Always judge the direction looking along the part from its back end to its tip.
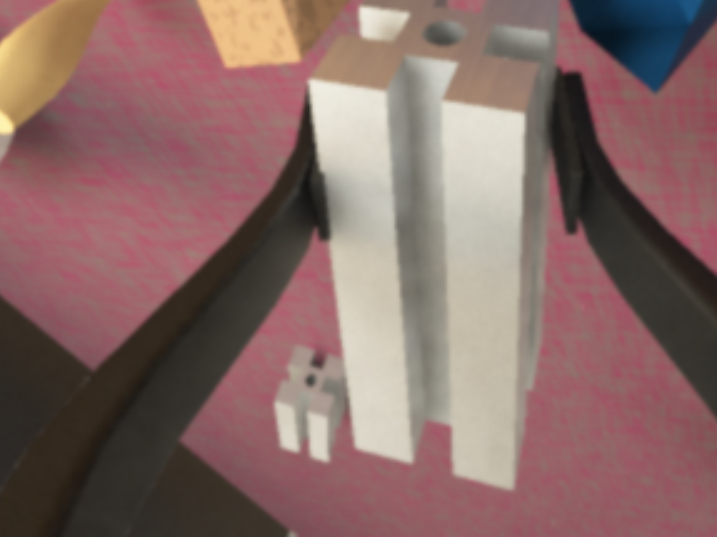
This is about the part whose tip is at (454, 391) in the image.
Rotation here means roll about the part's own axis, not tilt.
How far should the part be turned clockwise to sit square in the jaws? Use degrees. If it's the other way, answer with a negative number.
-16
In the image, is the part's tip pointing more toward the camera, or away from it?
away
